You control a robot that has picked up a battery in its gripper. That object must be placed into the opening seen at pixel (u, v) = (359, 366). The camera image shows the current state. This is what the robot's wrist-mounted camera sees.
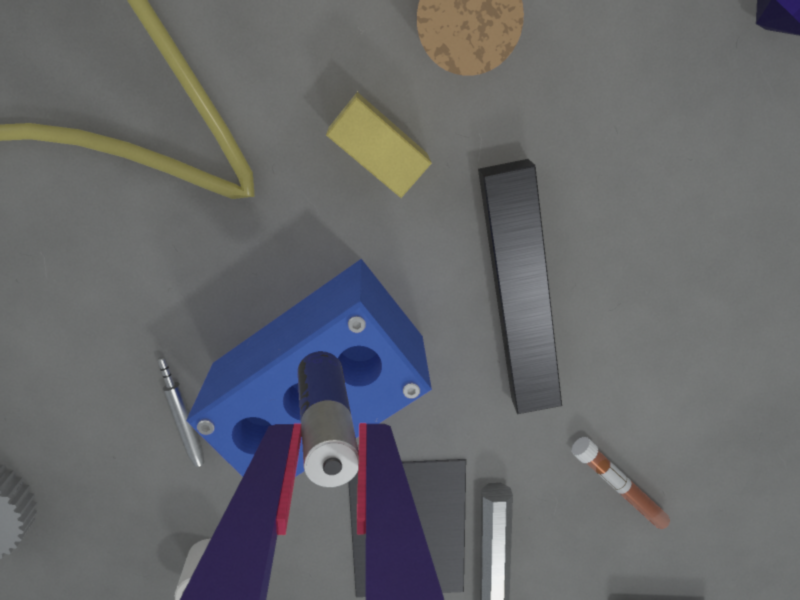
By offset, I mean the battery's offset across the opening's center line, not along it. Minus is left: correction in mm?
13 mm
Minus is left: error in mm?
-13 mm
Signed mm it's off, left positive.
13 mm
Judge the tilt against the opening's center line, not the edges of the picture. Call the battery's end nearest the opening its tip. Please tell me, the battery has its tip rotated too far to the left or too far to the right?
Too far to the left.
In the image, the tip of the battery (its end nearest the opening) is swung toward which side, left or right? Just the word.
left
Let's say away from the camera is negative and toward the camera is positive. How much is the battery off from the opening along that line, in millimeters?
+8 mm
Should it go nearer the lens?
No
